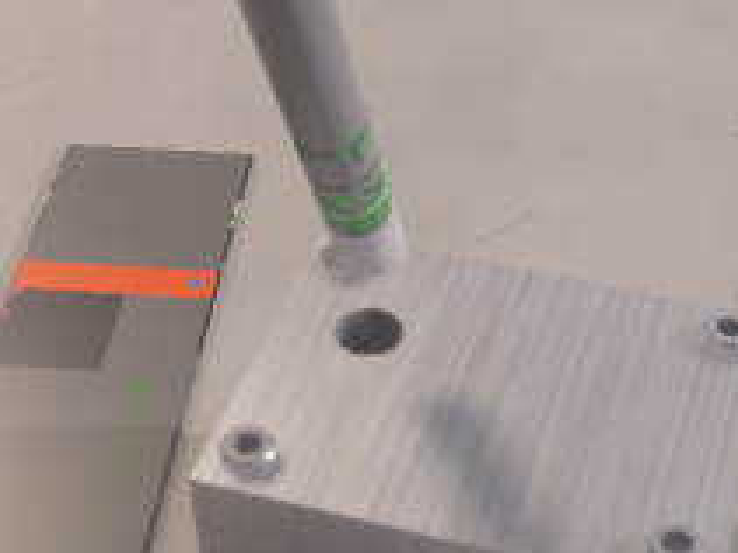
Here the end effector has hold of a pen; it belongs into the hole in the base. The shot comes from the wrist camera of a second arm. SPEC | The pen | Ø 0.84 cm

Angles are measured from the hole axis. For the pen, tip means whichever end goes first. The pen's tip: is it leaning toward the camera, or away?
away
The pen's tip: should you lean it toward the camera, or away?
toward
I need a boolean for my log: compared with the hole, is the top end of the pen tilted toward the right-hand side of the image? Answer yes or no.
no
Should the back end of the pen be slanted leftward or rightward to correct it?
It should be slanted rightward.
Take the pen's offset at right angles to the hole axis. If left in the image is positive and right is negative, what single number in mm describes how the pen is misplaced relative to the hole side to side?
-0.7 mm
